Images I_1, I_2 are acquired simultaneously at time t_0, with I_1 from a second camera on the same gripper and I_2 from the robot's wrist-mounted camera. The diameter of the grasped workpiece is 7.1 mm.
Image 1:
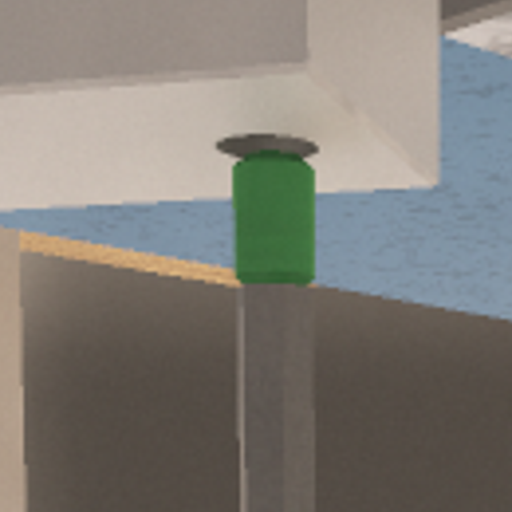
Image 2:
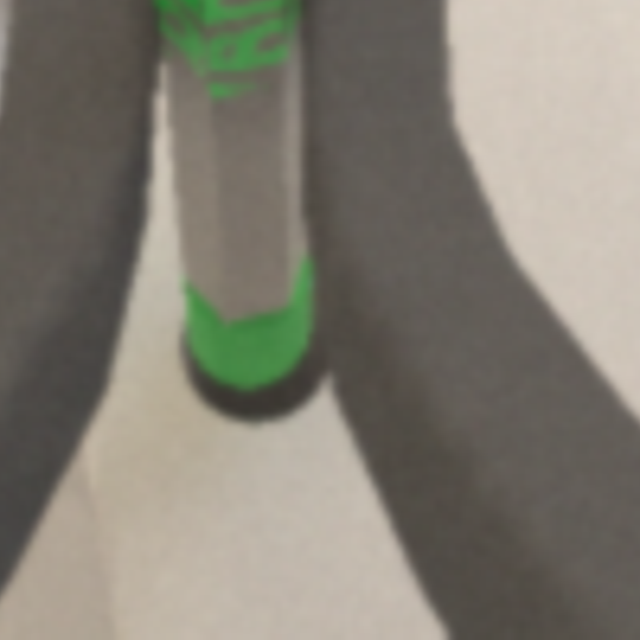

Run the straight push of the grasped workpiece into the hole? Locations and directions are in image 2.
No. Move the grasped workpiece 0.7 mm to the near side. Then guide it straight in.
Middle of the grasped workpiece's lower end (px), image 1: (273, 157)
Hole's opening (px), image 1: (267, 147)
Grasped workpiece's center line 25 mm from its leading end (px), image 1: (276, 444)
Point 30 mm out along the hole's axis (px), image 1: (270, 492)
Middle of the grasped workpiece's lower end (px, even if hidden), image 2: (248, 328)
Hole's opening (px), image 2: (257, 343)
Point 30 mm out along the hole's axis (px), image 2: (247, 145)
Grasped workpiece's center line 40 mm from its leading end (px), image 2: (234, 47)
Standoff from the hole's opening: 0.7 mm
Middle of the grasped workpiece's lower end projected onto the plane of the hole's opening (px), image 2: (249, 332)
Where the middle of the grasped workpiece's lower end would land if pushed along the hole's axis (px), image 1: (273, 149)
